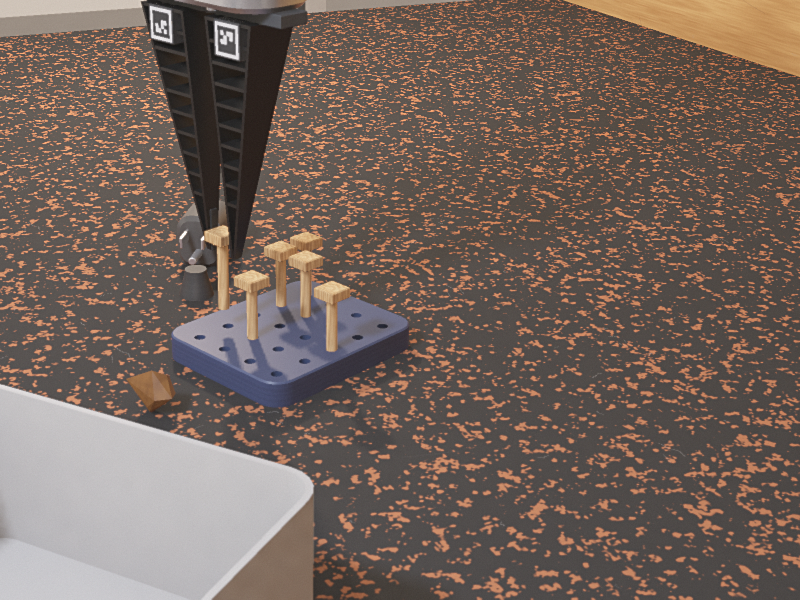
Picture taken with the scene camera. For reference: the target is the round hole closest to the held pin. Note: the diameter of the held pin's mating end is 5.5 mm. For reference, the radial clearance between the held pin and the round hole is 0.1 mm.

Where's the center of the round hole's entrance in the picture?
[228, 325]
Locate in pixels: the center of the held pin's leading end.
[224, 307]
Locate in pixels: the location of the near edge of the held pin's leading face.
[224, 310]
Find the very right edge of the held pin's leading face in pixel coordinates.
[229, 307]
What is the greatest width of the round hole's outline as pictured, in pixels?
11
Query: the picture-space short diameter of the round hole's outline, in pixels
5
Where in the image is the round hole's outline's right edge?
[233, 325]
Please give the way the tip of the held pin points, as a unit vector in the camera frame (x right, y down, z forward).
[-0.03, 0.91, 0.41]
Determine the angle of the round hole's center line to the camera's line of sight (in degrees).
65
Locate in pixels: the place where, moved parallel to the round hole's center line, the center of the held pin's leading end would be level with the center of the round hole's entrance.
[224, 327]
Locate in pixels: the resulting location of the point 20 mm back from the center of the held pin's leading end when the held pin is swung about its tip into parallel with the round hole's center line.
[223, 272]
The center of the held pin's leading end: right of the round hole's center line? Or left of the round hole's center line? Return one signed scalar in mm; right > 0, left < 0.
-2
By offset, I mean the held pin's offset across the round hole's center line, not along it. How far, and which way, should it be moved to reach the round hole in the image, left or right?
2 mm right
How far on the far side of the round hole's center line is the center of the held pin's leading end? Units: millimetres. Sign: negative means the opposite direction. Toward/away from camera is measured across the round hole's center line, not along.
-2
